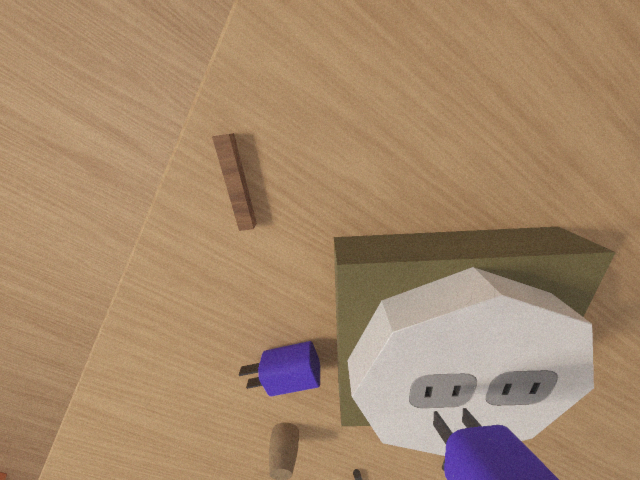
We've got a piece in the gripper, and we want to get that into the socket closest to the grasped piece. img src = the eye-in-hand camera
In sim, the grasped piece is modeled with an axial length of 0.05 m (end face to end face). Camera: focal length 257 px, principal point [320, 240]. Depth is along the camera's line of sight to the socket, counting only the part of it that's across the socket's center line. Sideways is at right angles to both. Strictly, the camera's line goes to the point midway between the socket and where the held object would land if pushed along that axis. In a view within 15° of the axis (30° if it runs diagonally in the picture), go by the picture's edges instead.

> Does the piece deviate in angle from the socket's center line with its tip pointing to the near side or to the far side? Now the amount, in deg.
14° to the far side
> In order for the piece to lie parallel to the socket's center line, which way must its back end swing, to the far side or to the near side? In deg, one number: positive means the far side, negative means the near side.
+14
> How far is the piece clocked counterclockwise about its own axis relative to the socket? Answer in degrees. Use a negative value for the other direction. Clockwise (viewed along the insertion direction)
-3
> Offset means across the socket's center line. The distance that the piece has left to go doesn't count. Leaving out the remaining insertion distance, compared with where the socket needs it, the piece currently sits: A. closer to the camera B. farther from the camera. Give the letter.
A
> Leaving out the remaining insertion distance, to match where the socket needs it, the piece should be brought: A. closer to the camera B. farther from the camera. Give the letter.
B
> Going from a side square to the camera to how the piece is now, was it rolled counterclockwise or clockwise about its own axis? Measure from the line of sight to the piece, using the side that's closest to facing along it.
clockwise
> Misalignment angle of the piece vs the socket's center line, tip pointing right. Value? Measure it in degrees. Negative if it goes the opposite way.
-13
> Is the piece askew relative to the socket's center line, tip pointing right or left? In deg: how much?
13° left
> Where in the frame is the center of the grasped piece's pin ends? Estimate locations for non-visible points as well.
[449, 415]
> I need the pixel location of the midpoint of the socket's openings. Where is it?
[442, 391]
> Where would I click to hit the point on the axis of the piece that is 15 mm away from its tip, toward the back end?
[474, 449]
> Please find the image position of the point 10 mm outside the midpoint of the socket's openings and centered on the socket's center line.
[452, 414]
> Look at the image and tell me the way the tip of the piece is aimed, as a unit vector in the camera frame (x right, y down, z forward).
[-0.11, -0.12, 0.99]
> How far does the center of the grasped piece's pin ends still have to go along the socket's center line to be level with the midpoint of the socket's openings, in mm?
12.2 mm
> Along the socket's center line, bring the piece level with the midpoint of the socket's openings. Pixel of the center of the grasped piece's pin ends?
[436, 387]
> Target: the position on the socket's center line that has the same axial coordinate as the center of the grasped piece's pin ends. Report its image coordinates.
[455, 419]
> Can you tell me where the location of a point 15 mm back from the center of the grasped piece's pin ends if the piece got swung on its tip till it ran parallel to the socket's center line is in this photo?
[468, 459]
